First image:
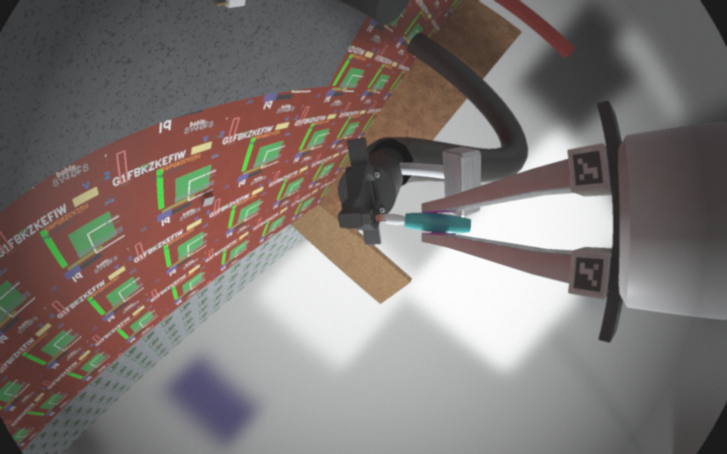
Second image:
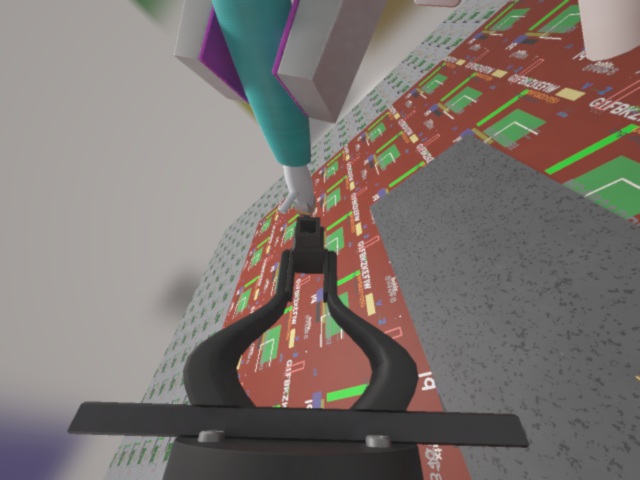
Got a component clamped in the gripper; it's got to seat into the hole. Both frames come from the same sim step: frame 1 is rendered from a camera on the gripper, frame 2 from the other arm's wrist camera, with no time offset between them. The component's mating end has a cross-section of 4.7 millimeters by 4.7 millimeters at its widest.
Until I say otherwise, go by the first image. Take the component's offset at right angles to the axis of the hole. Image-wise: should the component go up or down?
Up
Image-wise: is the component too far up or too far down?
Too far down
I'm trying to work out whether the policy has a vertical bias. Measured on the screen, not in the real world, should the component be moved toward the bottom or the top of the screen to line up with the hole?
Top
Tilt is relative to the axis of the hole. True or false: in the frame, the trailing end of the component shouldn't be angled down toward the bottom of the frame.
True
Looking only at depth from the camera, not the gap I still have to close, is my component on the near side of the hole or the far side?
It's on the near side.
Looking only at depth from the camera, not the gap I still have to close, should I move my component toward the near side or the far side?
Toward the far side.
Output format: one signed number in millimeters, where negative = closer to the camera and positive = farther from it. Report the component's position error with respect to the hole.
-1.8
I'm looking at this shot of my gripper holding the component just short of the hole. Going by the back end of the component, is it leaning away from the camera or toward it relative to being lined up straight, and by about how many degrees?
Away from the camera, 3°
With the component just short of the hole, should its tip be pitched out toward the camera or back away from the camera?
Back away from the camera
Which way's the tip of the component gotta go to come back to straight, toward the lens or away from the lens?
Away
